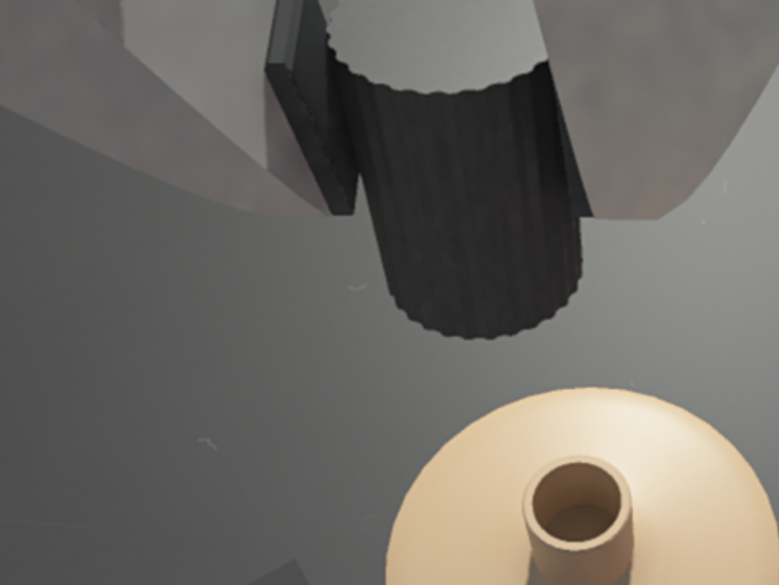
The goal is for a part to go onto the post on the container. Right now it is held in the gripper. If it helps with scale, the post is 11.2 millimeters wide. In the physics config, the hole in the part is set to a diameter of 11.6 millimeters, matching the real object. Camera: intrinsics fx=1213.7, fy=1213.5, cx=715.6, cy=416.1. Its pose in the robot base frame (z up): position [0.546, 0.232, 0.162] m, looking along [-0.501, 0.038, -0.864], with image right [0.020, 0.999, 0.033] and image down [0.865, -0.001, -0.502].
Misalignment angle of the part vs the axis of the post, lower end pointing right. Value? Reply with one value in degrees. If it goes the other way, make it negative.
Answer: -2
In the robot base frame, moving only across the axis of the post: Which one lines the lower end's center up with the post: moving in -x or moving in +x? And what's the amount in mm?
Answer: +x, 3 mm
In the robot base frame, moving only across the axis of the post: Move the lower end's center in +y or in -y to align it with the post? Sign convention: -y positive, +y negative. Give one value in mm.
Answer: -5
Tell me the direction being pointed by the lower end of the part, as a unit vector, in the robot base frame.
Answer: [0.15, -0.01, -0.99]
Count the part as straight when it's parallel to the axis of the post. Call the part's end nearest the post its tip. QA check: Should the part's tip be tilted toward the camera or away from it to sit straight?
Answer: The tip should be tilted 9° away from the camera.
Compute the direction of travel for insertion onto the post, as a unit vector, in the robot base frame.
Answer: [0.00, 0.00, -1.00]
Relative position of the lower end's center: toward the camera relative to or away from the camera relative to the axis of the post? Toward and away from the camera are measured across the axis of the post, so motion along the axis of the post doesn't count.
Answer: Away
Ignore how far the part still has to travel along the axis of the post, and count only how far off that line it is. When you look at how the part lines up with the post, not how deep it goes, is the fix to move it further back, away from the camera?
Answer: No
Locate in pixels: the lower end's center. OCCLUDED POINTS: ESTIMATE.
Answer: (485,268)
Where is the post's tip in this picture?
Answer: (576,501)
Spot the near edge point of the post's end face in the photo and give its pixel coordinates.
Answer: (586,550)
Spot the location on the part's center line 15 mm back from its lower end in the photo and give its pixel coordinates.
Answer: (462,112)
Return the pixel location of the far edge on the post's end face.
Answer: (567,454)
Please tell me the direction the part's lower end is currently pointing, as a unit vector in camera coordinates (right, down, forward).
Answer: [-0.04, 0.63, 0.78]
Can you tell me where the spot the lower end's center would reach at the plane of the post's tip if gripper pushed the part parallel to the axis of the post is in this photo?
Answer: (529,471)
